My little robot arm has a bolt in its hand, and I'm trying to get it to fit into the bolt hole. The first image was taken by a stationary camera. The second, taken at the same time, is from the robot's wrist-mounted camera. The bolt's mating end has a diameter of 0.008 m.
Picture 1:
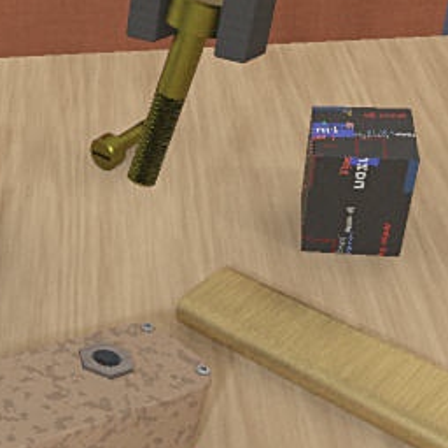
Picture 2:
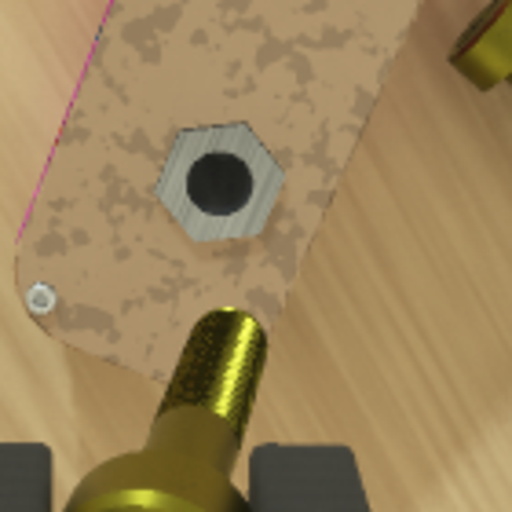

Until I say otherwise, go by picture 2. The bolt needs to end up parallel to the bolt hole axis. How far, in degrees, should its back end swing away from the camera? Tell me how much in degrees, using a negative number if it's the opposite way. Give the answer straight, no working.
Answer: 0
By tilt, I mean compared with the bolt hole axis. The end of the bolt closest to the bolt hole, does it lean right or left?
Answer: It leans right.
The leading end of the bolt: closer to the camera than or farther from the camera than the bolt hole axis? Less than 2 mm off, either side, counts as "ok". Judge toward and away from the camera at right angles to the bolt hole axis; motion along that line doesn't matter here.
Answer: ok
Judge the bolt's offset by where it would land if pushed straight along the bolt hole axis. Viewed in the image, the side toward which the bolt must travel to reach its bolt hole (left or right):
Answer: Left
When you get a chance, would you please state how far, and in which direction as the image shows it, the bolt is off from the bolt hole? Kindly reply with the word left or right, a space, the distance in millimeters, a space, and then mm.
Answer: right 1.8 mm
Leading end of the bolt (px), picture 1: (141, 180)
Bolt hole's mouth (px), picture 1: (106, 358)
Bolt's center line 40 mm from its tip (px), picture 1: (192, 31)
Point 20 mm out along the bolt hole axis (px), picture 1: (120, 298)
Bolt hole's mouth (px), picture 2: (219, 184)
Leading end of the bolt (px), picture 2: (229, 343)
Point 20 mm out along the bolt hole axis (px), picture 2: (217, 230)
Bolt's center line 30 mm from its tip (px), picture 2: (182, 476)
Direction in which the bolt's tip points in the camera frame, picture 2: [0.13, -0.33, 0.93]
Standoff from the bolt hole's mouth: 54.6 mm
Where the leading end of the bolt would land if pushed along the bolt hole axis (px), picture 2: (233, 189)
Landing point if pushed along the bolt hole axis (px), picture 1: (102, 354)
